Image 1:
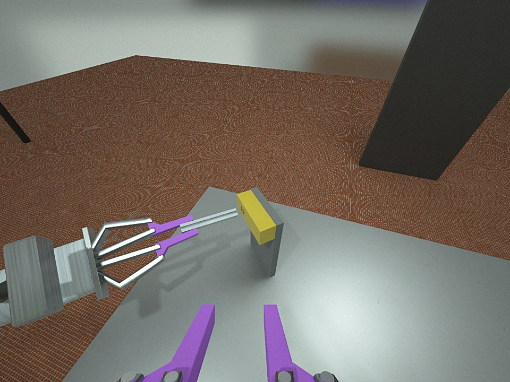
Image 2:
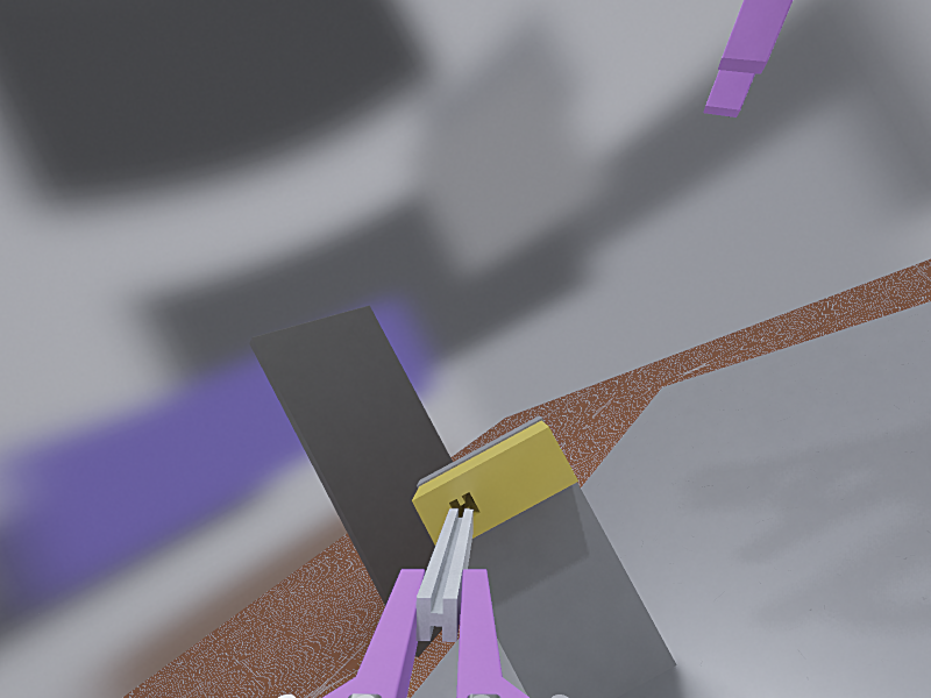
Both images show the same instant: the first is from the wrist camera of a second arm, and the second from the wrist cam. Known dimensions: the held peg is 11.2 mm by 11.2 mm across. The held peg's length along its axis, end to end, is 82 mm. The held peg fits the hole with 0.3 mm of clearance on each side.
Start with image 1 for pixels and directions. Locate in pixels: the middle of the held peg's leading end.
(236, 212)
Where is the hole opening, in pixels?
(242, 210)
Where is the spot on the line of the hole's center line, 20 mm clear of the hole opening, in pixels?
(230, 214)
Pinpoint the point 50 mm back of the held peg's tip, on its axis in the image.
(203, 222)
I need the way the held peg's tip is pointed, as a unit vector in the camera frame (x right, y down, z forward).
[0.89, -0.24, 0.38]
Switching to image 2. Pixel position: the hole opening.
(464, 507)
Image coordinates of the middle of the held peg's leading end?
(461, 521)
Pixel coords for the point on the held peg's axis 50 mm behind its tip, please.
(449, 567)
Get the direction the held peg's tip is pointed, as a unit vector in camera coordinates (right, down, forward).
[0.05, 0.09, 0.99]
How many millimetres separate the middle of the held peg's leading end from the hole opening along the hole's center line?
9.8 mm
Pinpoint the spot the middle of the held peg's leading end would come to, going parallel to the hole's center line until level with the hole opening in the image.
(462, 513)
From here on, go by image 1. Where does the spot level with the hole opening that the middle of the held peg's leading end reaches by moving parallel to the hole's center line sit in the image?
(242, 210)
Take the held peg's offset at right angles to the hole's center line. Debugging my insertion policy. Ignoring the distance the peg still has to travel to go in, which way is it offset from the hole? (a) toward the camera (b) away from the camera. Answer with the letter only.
b
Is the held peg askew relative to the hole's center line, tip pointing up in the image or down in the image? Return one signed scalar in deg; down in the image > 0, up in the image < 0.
+3
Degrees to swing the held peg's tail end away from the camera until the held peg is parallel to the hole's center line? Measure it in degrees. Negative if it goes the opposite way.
+3
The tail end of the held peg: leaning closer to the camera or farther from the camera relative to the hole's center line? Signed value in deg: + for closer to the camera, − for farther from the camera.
+3
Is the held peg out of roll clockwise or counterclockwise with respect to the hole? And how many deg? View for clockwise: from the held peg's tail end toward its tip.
clockwise, 28°
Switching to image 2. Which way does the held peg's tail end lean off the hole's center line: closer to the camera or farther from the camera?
closer
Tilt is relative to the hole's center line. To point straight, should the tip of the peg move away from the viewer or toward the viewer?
toward
